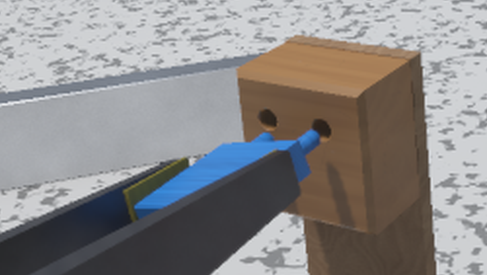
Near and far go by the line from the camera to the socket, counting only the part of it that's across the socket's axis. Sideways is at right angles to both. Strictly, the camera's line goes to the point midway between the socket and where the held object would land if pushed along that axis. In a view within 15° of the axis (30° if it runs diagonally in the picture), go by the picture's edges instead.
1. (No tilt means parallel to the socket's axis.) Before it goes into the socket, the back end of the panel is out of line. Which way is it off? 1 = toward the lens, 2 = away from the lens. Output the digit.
2
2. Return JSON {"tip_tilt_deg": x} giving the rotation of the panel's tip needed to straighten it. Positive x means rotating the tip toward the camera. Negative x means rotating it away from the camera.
{"tip_tilt_deg": -8}
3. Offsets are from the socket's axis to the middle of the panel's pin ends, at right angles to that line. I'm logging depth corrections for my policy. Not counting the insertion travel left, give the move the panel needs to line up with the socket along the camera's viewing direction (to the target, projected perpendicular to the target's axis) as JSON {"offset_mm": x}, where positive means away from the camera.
{"offset_mm": -1.5}
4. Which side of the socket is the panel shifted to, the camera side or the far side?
The far side, 1.5 mm.
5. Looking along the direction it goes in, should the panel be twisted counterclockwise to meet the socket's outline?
No.
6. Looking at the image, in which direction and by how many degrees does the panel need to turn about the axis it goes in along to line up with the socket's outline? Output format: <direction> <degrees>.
clockwise 15
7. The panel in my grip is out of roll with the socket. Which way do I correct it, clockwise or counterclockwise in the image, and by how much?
Clockwise, by 15°.
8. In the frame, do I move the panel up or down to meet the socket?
up
